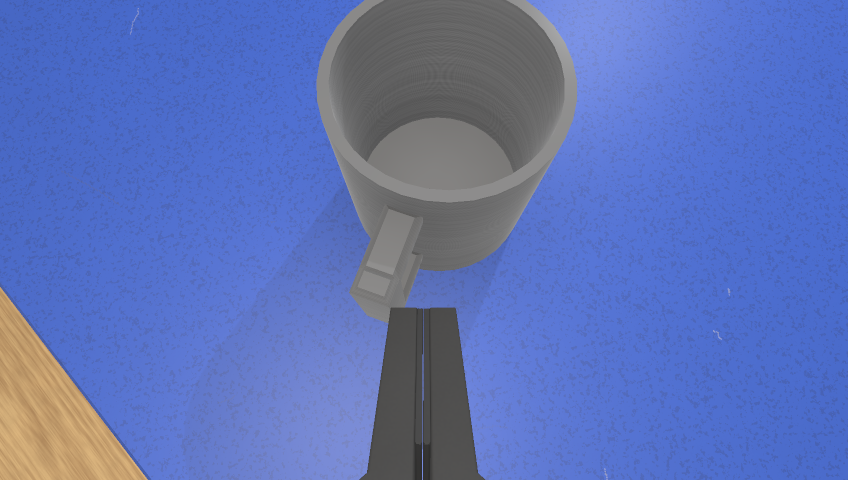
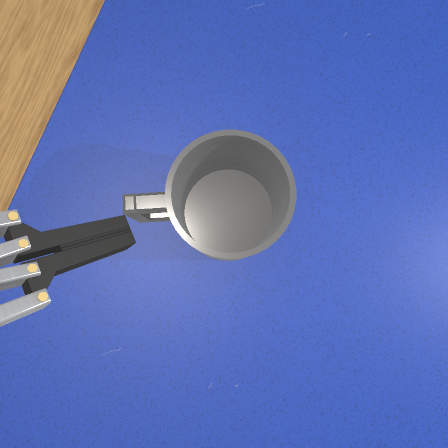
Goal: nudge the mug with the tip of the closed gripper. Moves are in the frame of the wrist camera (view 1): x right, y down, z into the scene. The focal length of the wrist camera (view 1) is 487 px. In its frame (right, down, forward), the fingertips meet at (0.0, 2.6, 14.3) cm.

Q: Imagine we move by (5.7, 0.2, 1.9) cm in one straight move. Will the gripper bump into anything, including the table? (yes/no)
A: no
